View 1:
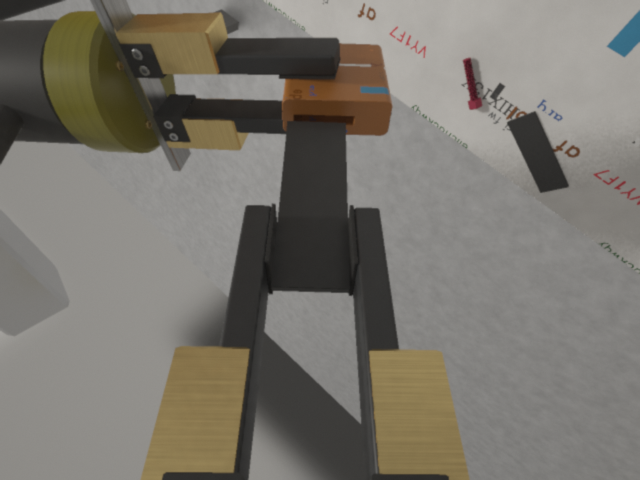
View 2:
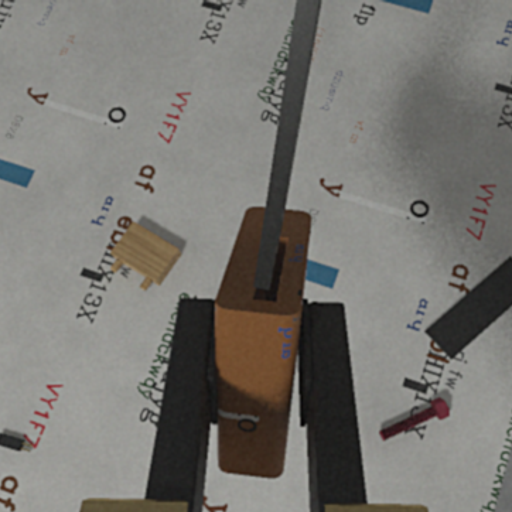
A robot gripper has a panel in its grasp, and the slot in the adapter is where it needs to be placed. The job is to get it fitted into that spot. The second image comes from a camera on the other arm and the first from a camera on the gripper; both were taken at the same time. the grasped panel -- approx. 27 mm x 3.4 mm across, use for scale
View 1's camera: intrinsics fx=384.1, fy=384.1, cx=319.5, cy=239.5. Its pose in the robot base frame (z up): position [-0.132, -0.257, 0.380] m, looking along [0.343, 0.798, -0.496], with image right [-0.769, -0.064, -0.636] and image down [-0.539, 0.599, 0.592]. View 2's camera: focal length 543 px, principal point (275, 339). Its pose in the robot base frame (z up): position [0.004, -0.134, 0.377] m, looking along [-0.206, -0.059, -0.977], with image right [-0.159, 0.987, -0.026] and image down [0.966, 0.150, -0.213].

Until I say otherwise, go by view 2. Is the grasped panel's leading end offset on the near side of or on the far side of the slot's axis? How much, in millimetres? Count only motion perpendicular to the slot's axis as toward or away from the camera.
Near side, 3.3 mm

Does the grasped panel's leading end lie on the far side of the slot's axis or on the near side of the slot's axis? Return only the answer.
Near side

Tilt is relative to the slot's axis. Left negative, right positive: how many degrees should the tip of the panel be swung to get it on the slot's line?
5°

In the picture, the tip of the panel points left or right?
left

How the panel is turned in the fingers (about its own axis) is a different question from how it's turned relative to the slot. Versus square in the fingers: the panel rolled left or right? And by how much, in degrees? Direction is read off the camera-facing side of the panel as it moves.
0°
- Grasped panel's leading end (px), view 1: (316, 124)
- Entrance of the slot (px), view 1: (323, 120)
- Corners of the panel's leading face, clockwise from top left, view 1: (287, 120), (345, 122), (345, 128), (287, 126)
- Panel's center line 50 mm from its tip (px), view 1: (313, 210)
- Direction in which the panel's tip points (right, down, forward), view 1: [0.02, -0.84, 0.54]
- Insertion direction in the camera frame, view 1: [0.01, -0.78, 0.62]
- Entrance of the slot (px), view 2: (272, 266)
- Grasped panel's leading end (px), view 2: (268, 256)
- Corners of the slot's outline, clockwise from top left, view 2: (268, 236), (287, 238), (276, 301), (253, 298)
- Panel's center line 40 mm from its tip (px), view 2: (299, 67)
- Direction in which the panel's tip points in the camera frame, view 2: [-0.15, 0.76, 0.64]
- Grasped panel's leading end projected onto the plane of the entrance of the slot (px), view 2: (267, 273)
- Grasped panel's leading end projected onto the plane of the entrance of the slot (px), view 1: (316, 118)

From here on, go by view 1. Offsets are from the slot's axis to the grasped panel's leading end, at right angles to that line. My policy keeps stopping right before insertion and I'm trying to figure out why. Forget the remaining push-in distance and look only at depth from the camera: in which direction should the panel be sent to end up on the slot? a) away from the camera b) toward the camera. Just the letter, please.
a

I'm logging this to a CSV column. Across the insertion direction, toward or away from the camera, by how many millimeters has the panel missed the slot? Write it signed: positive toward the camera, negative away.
0.7
